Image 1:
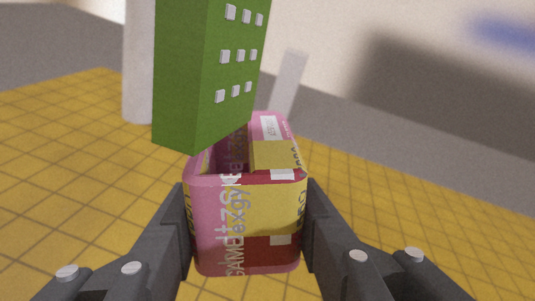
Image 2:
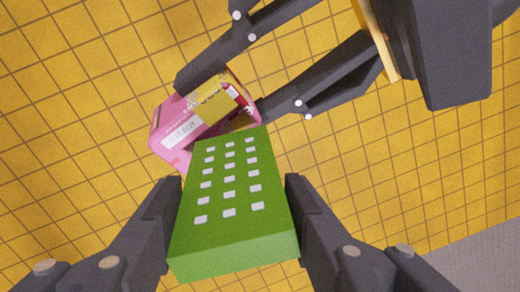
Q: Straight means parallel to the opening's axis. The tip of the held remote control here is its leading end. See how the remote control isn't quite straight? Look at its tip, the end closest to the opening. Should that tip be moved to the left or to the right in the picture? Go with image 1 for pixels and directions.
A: Right
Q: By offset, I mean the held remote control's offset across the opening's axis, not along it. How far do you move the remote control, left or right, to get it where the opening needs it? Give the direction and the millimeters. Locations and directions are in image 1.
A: 6.7 mm right
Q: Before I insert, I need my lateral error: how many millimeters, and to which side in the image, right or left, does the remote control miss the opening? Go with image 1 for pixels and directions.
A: 6.7 mm, left
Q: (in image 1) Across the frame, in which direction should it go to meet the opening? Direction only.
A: right
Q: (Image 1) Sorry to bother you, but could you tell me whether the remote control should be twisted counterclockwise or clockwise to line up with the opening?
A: Counterclockwise
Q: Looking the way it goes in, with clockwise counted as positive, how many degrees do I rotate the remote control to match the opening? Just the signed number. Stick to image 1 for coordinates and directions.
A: -23
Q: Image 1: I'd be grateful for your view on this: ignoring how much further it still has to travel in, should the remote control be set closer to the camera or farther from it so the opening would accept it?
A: farther
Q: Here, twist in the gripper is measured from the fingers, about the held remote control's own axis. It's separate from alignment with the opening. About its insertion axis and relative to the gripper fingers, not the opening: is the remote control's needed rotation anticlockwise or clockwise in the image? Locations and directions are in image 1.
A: clockwise
